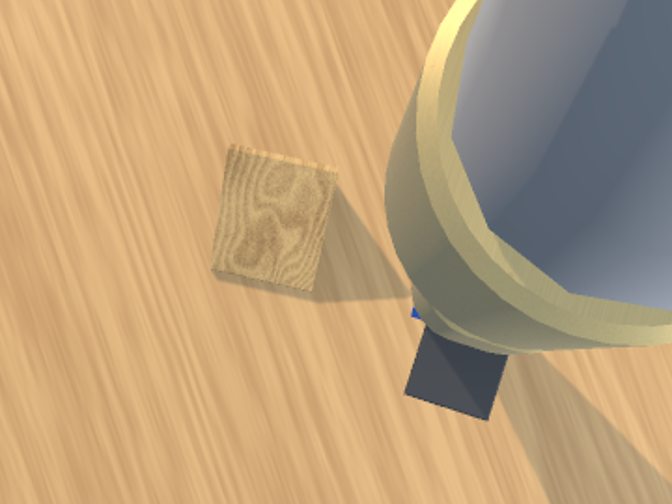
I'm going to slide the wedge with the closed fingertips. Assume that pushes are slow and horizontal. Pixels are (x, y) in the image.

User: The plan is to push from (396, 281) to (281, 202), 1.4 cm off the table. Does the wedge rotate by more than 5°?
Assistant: No
